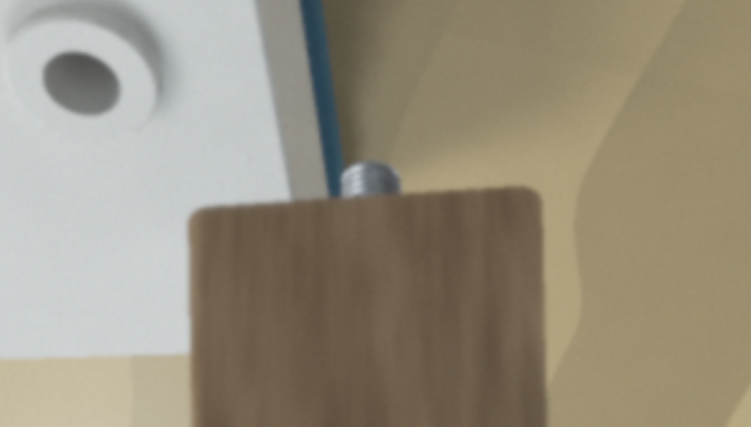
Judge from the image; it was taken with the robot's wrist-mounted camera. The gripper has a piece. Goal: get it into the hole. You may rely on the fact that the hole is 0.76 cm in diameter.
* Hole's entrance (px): (81, 84)
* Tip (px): (371, 181)
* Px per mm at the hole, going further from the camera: 8.4
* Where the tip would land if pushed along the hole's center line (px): (373, 144)
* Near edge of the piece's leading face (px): (377, 158)
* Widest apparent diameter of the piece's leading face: 59 px
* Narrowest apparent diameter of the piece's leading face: 45 px
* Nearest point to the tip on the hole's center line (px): (73, 121)
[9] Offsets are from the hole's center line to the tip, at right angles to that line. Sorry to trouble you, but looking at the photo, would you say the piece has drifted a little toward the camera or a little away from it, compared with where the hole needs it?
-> away
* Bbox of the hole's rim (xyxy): [42, 51, 121, 116]
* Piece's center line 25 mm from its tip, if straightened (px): (360, 383)
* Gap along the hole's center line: 5.2 mm
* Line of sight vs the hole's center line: 41 deg
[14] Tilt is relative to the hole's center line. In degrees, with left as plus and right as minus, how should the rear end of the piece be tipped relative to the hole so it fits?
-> +3°
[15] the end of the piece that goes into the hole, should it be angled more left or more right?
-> right
